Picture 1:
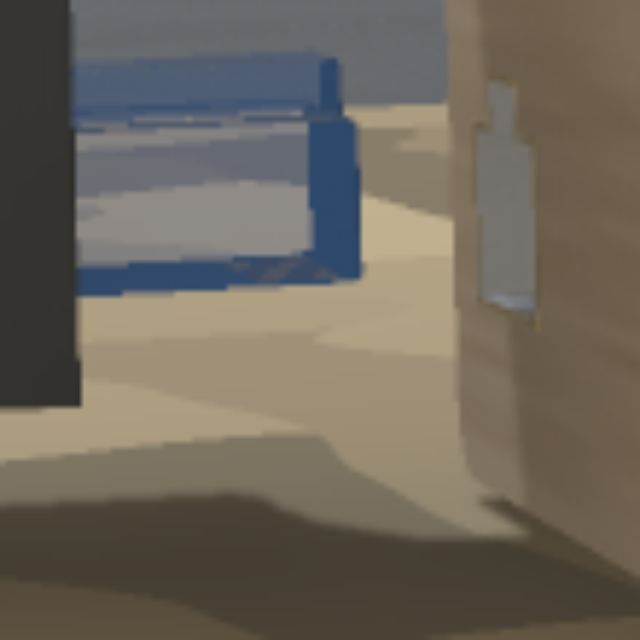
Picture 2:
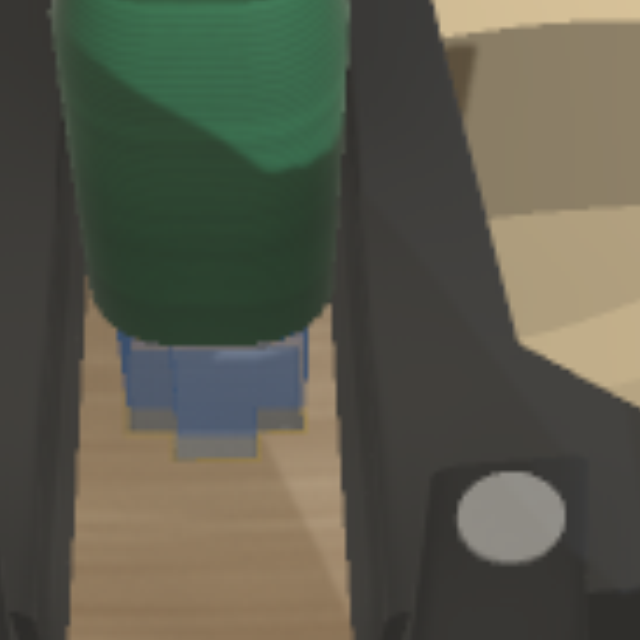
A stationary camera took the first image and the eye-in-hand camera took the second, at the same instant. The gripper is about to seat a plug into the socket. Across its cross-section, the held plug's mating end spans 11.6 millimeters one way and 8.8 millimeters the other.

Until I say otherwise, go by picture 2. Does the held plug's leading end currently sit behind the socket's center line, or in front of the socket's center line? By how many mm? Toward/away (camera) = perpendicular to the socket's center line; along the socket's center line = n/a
In front, 1.8 mm

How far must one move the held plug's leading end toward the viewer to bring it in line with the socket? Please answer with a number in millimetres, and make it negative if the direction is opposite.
-1.8

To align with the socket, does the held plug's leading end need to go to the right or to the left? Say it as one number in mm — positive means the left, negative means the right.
0.2

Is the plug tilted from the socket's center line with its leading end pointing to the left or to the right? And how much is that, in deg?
Right, 1.2 degrees

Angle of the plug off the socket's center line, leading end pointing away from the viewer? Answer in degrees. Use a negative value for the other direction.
0.0

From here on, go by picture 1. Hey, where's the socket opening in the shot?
(506, 222)

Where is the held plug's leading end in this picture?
(333, 187)

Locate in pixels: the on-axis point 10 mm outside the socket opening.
(267, 235)

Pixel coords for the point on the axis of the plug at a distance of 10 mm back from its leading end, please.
(94, 200)

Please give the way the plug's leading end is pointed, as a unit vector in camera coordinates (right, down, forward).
[0.99, -0.06, 0.11]

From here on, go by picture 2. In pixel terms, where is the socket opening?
(214, 391)

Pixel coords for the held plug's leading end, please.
(216, 370)

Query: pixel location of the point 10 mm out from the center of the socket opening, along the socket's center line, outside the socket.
(214, 330)

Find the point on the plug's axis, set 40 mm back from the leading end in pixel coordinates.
(201, 32)

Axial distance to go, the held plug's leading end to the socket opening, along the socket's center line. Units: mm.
7.1 mm

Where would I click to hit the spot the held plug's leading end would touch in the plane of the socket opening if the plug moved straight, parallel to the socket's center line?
(216, 412)

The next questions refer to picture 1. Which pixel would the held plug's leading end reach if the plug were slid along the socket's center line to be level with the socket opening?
(504, 179)
